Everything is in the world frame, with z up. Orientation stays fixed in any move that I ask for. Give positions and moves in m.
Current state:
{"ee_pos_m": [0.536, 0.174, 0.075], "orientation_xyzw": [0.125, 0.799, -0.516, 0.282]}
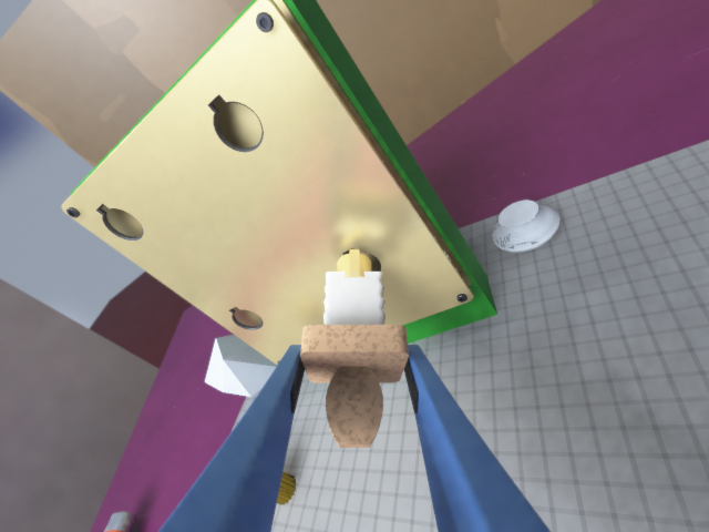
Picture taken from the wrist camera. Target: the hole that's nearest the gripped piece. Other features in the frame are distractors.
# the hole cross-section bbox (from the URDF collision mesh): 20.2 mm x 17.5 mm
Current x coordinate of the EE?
0.536 m

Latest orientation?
[0.125, 0.799, -0.516, 0.282]
